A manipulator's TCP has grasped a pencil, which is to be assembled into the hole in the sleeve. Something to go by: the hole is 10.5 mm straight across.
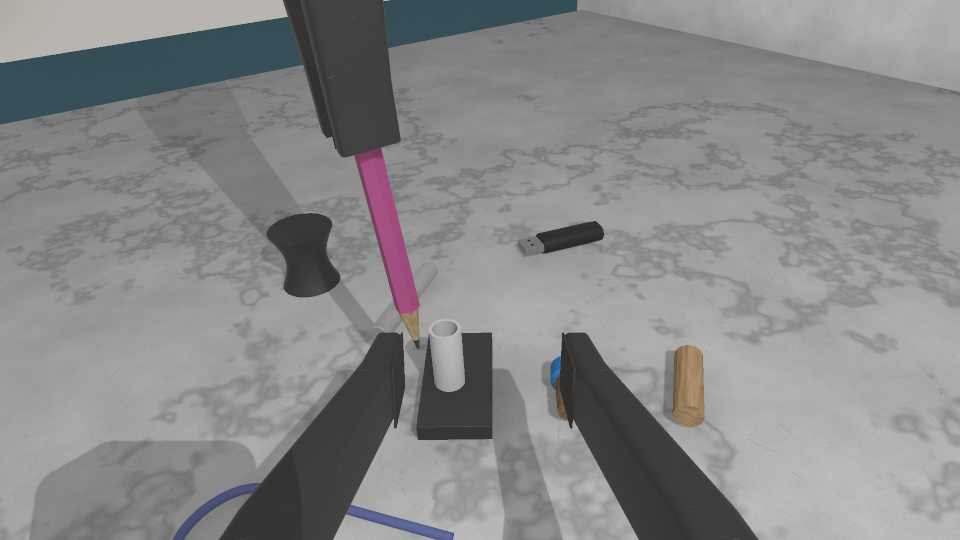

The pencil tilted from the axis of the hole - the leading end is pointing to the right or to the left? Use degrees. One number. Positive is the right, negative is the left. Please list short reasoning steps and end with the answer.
Leading end at (418, 348)
50 mm back along its center line: (389, 236)
If it were straight, that would be at (404, 240)
The difference has a component of 14.9 px to the left
At about 2.82 px/mm, that's 14.9 / 2.82 = 5.3 mm
Its back end leans asin(5.3 / 50) = 6° that way, so its leading end points to the right
Final answer: +6
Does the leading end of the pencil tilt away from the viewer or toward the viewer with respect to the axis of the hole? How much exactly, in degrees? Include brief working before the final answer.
If it were straight, the pencil would be seen about 50° from end-on
It's seen about 56° from end-on
Its back end leans 56 - 50 = 6° away from the viewer, so its leading end points toward the viewer
Final answer: 6° toward
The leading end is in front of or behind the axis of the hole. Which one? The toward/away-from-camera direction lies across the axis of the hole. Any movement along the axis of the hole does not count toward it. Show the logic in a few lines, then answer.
Leading end at (418, 348), hole at (444, 328)
Gap along the axis ≈ 0.2 mm
Pushed straight in, it lands at (418, 348)
Its miss has a component of 17.0 px toward the viewer
Scale that way ≈ 1.56 px/mm
Offset = 17.0 / 1.56 = 10.9 mm
Final answer: in front
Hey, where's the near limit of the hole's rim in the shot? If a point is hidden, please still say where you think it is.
(446, 336)
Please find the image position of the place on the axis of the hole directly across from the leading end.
(444, 328)
